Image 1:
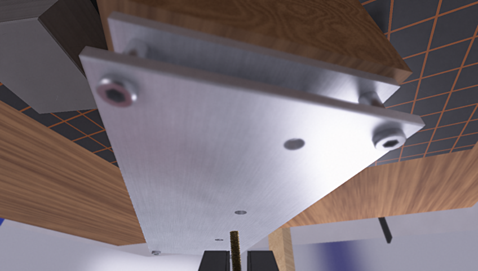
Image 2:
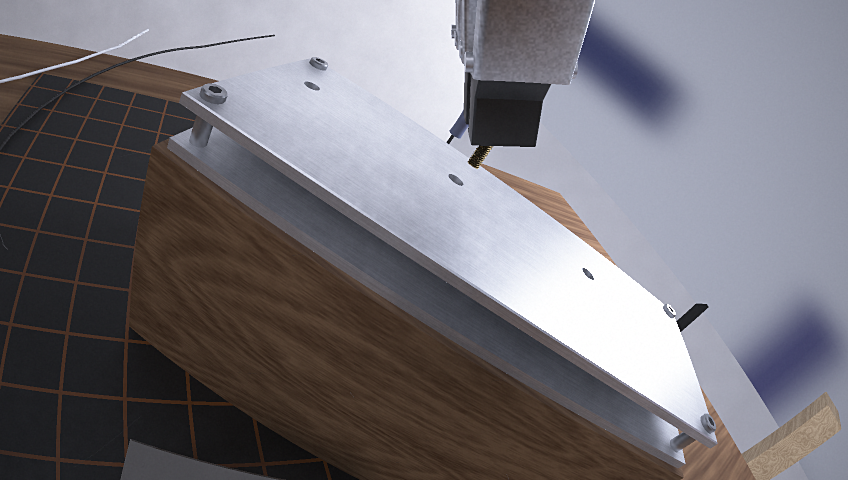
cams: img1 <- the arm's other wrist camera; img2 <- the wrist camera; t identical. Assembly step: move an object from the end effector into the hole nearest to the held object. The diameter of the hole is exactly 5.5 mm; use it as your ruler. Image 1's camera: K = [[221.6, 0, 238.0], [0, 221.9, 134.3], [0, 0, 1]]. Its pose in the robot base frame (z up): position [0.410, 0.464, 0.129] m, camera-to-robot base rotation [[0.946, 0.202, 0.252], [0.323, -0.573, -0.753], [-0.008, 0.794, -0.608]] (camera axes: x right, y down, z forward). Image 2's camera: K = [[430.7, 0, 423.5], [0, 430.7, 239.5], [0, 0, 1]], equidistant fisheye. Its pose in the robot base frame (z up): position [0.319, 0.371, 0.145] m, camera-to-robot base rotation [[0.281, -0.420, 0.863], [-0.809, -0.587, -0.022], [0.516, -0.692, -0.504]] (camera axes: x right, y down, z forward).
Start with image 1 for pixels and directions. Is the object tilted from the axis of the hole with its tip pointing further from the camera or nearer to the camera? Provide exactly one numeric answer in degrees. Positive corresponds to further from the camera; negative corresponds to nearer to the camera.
0

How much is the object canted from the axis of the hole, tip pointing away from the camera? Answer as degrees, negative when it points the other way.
0

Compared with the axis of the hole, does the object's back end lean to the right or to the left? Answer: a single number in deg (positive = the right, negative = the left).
6

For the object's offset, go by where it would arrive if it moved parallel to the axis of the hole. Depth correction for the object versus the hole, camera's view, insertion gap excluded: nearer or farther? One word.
nearer

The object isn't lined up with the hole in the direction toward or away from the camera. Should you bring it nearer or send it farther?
Nearer
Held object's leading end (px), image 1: (234, 231)
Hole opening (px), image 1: (240, 212)
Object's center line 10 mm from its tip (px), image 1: (236, 258)
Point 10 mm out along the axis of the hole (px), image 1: (240, 237)
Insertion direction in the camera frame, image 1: [0.01, -0.79, 0.61]
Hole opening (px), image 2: (455, 179)
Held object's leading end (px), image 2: (472, 165)
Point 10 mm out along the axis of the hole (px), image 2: (474, 154)
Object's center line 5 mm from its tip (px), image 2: (482, 151)
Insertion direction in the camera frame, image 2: [-0.52, 0.69, 0.50]
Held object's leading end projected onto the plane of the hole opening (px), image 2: (458, 184)
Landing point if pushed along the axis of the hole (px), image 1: (234, 212)

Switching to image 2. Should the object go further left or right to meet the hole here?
left
